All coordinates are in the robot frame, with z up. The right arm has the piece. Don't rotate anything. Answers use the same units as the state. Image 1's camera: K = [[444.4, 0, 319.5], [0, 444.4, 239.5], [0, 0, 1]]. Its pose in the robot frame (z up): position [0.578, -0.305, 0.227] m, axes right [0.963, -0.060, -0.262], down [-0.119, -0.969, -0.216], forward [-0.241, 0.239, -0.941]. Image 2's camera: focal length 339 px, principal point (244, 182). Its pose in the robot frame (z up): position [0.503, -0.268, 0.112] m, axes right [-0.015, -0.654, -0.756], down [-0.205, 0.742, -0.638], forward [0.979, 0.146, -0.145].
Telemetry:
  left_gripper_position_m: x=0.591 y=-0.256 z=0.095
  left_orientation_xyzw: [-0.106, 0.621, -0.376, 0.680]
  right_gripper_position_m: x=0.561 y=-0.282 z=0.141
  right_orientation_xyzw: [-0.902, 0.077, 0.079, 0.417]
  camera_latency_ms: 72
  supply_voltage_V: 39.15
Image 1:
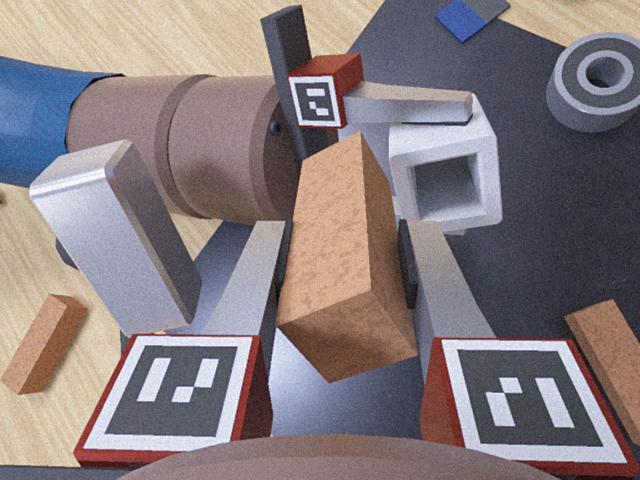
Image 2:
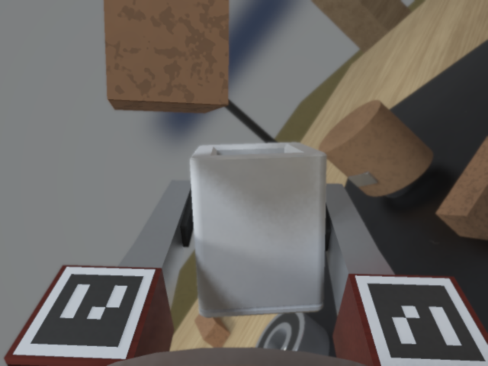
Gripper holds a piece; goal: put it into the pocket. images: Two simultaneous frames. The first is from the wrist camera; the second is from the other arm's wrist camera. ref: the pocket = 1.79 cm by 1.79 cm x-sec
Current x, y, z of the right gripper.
x=0.561 y=-0.282 z=0.141
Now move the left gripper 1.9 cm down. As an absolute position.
x=0.591 y=-0.256 z=0.076
